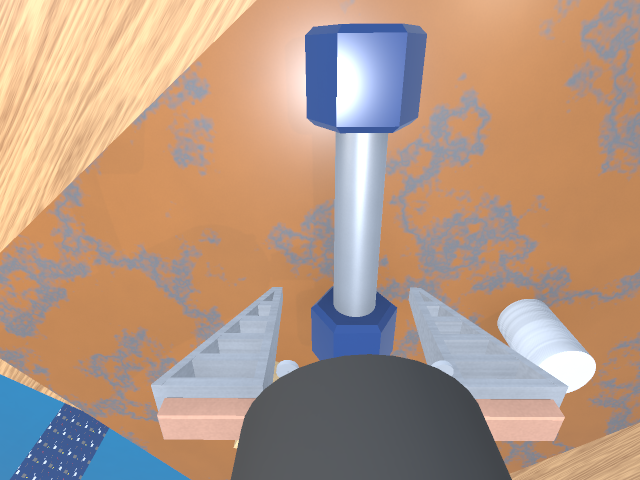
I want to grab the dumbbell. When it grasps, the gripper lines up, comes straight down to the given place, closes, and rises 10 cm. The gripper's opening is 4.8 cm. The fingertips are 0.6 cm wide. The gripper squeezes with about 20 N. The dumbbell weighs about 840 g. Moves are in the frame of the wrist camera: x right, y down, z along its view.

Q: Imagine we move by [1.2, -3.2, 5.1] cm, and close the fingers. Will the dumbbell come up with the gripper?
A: Yes.

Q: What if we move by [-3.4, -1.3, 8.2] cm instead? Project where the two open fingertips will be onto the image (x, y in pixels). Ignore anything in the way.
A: [240, 252] and [320, 252]

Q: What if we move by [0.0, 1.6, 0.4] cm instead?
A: [283, 333] and [407, 333]

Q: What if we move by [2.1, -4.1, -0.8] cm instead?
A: [338, 182] and [472, 183]

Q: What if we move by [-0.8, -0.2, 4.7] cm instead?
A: [276, 275] and [370, 275]
